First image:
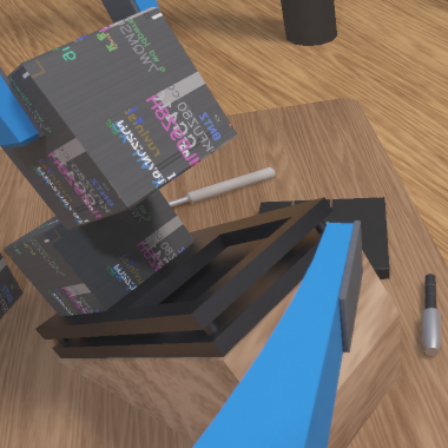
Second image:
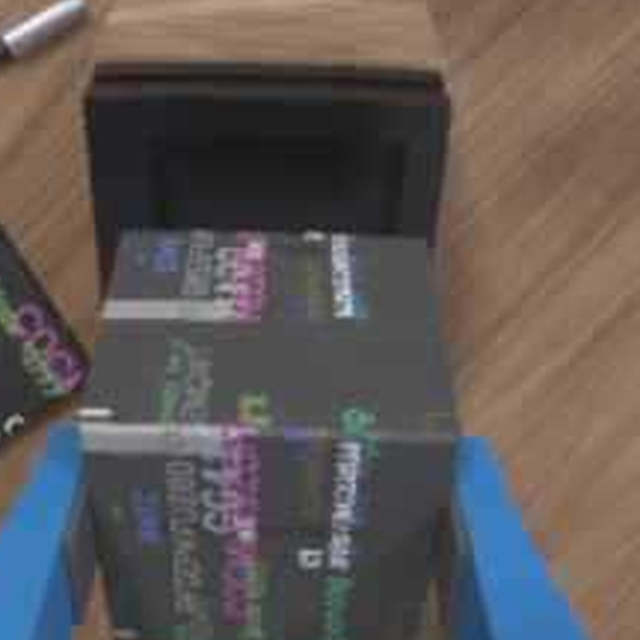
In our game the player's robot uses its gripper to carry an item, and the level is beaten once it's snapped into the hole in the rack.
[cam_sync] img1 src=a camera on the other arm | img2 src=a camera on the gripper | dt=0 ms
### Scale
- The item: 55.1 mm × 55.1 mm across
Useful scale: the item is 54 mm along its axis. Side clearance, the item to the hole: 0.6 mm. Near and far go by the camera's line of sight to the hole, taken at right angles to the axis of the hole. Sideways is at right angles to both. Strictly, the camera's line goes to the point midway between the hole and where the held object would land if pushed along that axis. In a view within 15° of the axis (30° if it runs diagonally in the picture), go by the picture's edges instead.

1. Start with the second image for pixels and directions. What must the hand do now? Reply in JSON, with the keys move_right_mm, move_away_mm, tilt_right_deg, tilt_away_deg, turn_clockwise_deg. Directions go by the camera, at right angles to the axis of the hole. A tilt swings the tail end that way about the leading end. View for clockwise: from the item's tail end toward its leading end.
{"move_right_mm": 0.0, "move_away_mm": 0.1, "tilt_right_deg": 0, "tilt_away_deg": 0, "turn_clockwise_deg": 0}
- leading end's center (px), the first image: (153, 183)
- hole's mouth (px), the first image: (209, 262)
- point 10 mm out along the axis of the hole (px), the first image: (195, 243)
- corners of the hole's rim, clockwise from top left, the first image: (127, 308), (220, 234), (292, 216), (195, 300)
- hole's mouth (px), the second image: (274, 244)
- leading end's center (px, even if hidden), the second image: (271, 348)
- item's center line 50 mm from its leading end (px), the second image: (266, 538)
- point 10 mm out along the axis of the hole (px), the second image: (273, 268)
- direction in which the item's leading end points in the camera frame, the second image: [0.03, -0.72, 0.70]
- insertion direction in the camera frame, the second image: [0.03, -0.72, 0.70]
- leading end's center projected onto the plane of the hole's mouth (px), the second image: (274, 244)
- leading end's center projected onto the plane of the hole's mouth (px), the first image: (209, 262)
